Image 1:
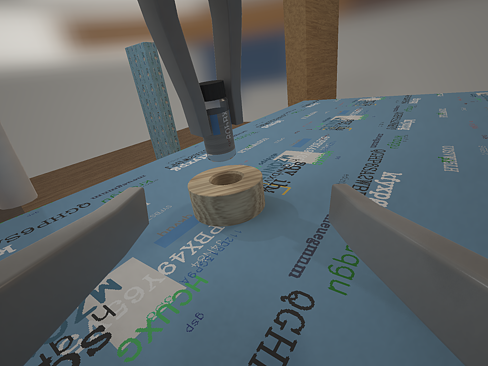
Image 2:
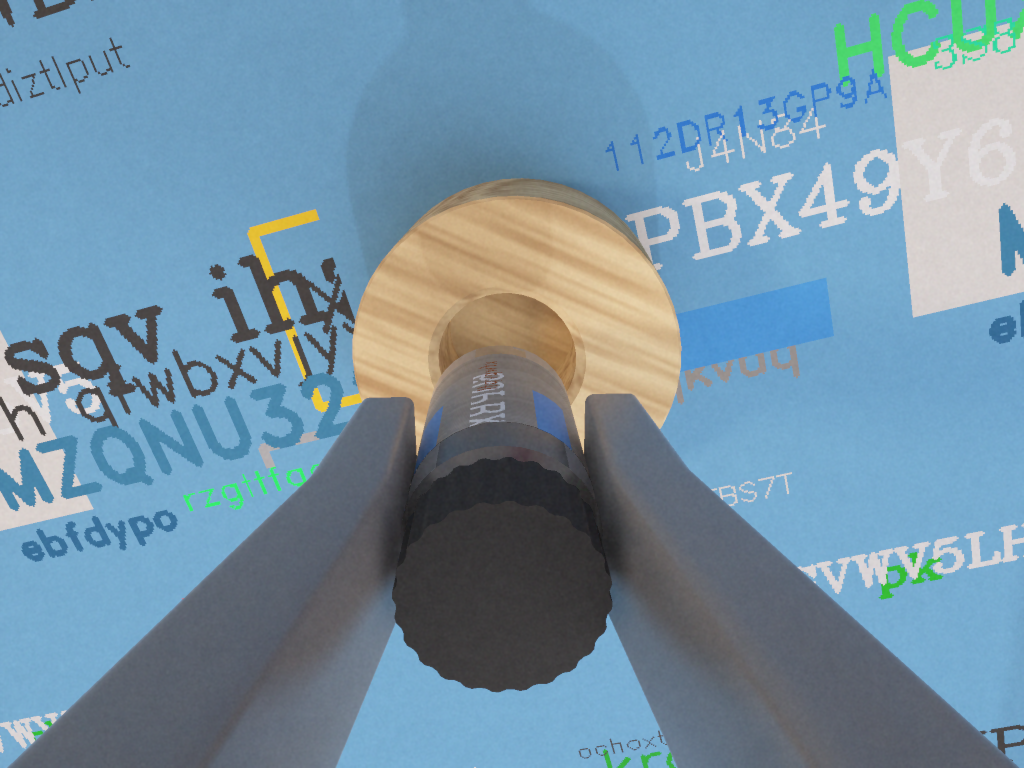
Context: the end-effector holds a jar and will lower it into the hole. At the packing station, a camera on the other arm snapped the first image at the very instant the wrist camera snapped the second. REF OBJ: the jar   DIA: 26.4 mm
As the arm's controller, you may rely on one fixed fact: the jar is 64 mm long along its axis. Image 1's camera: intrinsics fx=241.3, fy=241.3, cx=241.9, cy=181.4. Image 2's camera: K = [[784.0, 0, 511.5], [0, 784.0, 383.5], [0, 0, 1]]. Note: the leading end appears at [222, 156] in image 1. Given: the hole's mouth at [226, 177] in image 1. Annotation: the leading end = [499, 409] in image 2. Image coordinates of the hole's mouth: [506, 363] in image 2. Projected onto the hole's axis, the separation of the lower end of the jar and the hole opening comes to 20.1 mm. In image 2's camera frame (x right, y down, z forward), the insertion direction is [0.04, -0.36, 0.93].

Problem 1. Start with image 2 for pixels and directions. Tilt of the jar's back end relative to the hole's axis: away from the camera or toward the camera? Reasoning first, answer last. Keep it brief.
If it were straight, the jar would be seen about 23° from end-on
It's seen about 20° from end-on
Its back end leans 23 - 20 = 3° toward the camera, so its leading end points away from the camera
Answer: toward

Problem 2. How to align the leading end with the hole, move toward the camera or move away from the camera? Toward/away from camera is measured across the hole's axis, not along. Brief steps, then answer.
Image 2: leading end at [499, 409], hole at [506, 363]
Image 1: leading end at [222, 156], hole at [226, 177]
Let g be the gap along the axis, d the offset away from image 2's camera, and s the offset to the right in image 2
s ≈ 0.0 mm
In image 2 it looks 8.9 mm out along the axis: 0.34 g + 0.94 d = 8.9
In image 1 it looks 19.4 mm out along the axis: 0.93 g + 0.34 d - 0.16 s = 19.4
Solving: g = 20.1 mm, d = 2.2 mm
Answer: toward

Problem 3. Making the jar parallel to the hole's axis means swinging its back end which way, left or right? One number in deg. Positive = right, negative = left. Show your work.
Leading end at [499, 409]
50 mm back along its center line: [501, 539]
If it were straight, that would be at [477, 559]
The difference has a component of 21.0 px right
At about 7.65 px/mm, that's 21.0 / 7.65 = 2.7 mm
Its back end leans asin(2.7 / 50) = 3° that way, so its leading end points left
Answer: -3

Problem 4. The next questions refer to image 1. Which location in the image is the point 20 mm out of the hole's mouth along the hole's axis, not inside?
[223, 157]

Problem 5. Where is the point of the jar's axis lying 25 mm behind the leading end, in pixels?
[217, 130]

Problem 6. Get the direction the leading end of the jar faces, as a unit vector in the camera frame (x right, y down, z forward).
[0.14, 0.87, 0.48]

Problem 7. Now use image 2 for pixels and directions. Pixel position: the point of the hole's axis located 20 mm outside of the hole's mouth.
[501, 398]

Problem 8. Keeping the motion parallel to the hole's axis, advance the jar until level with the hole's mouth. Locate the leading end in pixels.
[505, 372]

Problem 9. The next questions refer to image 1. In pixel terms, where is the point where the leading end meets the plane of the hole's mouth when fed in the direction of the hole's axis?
[225, 177]

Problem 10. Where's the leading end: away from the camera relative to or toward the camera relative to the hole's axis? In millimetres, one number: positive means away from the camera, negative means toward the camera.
2.0

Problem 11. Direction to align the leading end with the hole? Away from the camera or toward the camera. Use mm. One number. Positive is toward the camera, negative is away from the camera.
2.0
